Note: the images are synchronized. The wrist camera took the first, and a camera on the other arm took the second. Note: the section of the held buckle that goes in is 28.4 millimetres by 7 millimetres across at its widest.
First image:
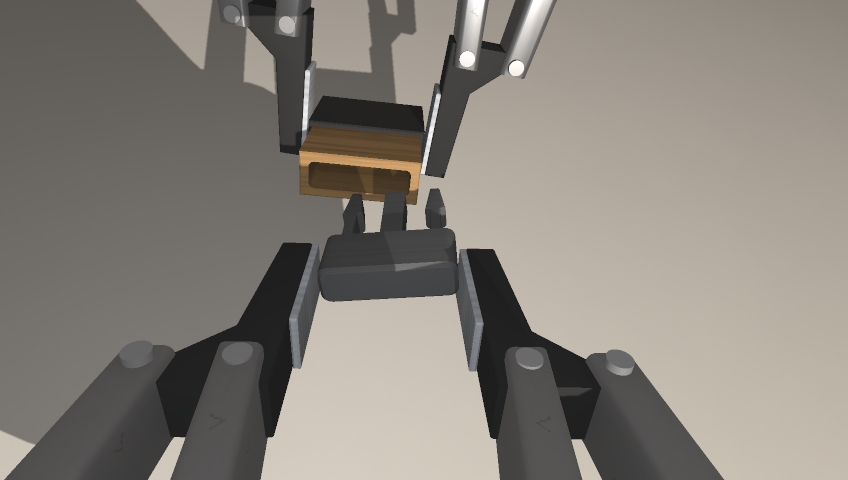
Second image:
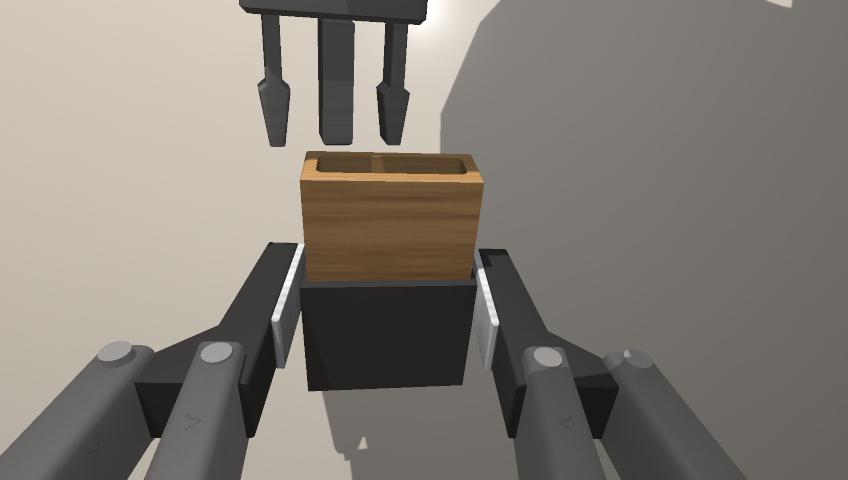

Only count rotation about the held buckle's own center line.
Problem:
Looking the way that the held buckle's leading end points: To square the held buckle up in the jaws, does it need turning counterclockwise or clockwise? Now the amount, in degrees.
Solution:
Clockwise, 8 deg

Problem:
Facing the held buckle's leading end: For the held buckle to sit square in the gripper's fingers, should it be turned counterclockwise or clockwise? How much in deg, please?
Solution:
Counterclockwise, 8 deg
